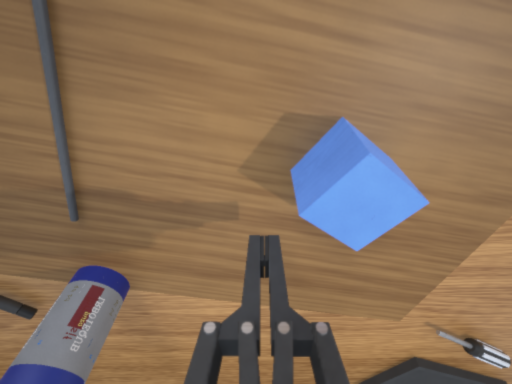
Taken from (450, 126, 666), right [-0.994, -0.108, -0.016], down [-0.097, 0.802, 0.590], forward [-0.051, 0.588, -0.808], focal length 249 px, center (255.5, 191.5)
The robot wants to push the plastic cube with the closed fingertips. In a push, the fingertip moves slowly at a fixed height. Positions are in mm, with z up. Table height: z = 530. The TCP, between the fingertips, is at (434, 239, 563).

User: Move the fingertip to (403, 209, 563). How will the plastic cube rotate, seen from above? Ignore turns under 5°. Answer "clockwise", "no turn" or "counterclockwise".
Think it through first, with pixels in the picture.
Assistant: The push goes from (264, 244) to (328, 211).
In the picture, it goes mostly right.
The center of mass is at (349, 184). Projected to the push's height, it's at (356, 197).
The push's line passes through the center of mass.
Pushing right, through the center of mass, slides it with almost no turn.
Answer: no turn
